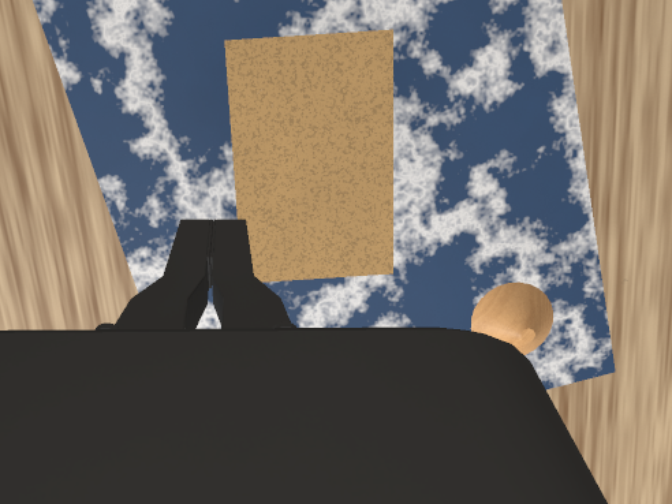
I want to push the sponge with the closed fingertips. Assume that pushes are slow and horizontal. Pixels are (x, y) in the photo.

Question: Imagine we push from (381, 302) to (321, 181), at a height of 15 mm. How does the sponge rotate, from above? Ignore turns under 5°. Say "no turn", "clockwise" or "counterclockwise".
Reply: no turn
